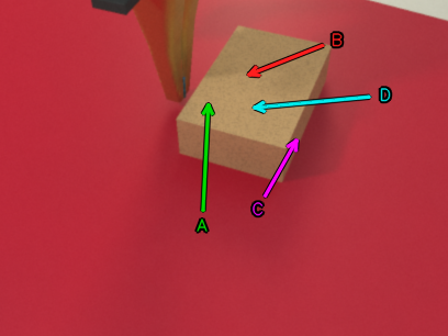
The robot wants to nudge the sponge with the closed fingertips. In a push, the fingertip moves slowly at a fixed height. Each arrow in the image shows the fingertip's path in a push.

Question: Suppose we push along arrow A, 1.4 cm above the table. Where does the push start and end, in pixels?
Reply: From (203, 210) to (208, 104)

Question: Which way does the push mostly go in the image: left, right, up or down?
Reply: up

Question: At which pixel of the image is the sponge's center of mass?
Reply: (258, 97)

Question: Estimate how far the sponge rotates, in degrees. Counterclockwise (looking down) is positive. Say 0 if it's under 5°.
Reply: -24
